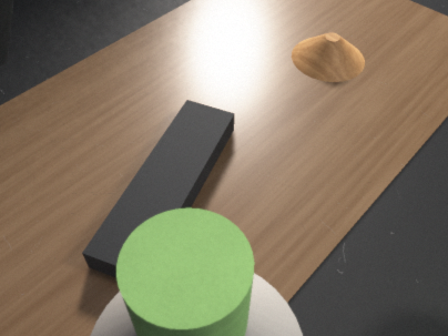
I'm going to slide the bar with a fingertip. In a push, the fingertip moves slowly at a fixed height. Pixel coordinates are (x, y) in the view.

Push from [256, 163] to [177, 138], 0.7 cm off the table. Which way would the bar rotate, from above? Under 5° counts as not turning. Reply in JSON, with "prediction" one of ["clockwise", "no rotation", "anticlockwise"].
{"prediction": "anticlockwise"}

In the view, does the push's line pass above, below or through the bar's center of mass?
Above it

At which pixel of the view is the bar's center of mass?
[168, 182]

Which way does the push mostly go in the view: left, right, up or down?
left
